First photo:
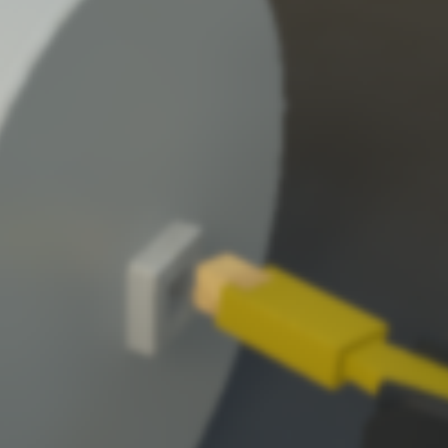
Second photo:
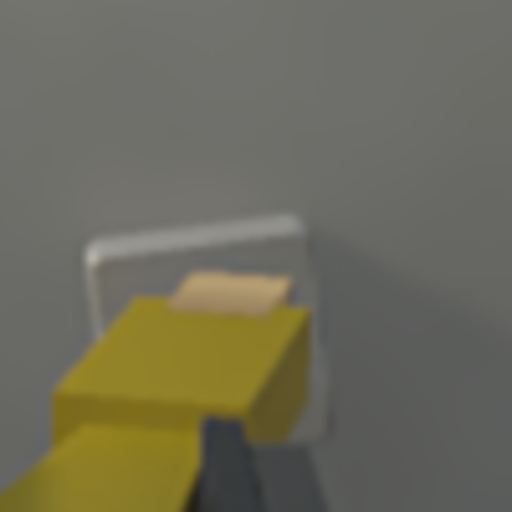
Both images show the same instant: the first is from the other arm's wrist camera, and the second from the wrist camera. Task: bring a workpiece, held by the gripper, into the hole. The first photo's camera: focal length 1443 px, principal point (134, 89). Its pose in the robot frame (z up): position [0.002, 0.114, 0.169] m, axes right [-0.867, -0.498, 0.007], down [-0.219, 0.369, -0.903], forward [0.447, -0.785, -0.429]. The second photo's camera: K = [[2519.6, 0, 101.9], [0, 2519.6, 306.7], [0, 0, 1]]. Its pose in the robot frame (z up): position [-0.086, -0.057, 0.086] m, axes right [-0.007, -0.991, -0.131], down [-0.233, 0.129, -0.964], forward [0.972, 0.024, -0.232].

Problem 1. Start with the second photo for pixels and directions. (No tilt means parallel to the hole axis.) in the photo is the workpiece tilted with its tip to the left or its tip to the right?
right
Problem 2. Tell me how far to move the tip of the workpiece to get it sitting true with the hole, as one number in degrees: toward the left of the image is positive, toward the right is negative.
15°
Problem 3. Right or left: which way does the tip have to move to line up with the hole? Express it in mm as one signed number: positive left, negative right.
2
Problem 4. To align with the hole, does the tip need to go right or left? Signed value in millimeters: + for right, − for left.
-2
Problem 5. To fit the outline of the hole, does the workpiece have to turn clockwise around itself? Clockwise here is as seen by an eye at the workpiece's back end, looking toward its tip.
no
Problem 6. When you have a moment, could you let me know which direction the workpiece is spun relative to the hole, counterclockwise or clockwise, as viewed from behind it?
Clockwise
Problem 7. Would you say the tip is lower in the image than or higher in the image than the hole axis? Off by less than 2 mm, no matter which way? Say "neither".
higher
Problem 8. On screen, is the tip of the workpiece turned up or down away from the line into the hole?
up
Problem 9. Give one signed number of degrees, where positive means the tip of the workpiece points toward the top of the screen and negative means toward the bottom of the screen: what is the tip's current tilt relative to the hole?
2
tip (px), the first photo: (210, 278)
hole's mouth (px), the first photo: (178, 292)
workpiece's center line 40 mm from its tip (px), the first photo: (418, 387)
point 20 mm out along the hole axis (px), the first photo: (292, 328)
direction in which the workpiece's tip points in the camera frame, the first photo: [-0.71, -0.31, 0.63]
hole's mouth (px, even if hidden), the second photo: (211, 349)
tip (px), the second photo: (242, 322)
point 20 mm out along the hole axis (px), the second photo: (226, 425)
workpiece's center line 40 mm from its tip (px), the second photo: (107, 510)
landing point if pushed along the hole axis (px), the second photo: (238, 308)
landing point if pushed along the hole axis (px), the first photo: (186, 270)
